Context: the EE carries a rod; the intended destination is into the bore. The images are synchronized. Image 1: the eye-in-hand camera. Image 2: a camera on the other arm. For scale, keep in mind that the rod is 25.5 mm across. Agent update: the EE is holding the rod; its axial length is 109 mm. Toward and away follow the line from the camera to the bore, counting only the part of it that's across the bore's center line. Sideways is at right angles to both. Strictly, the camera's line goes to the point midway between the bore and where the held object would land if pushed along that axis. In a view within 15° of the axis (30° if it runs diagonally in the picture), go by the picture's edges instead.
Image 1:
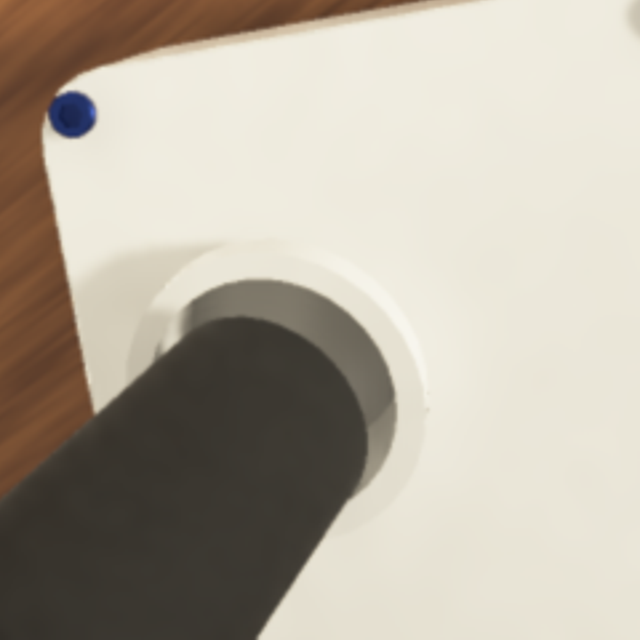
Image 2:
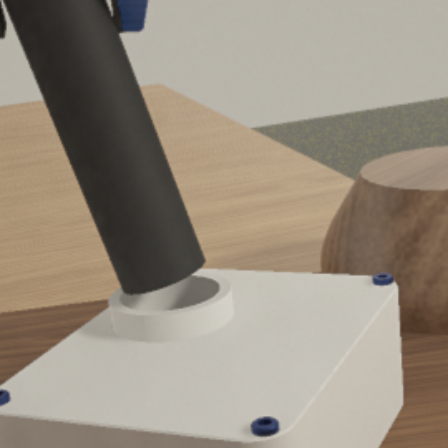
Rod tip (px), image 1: [258, 420]
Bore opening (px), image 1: [269, 397]
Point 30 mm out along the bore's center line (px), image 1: [229, 488]
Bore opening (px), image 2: [170, 292]
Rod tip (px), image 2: [164, 274]
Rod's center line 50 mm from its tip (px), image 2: [98, 110]
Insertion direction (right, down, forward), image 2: [0.09, 0.94, 0.34]
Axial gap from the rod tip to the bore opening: 5.7 mm
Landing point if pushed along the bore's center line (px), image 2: [166, 293]
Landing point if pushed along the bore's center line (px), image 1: [265, 405]
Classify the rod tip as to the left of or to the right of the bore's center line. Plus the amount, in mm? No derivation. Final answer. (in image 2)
Left, 1.0 mm
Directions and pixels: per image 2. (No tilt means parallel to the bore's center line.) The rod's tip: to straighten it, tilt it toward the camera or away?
Away, by 3°.
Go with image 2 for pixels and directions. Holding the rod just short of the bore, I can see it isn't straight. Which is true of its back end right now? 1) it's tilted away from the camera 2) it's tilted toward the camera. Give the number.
1
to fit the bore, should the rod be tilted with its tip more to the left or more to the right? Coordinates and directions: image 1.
left
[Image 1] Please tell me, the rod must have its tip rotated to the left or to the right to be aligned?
To the left.
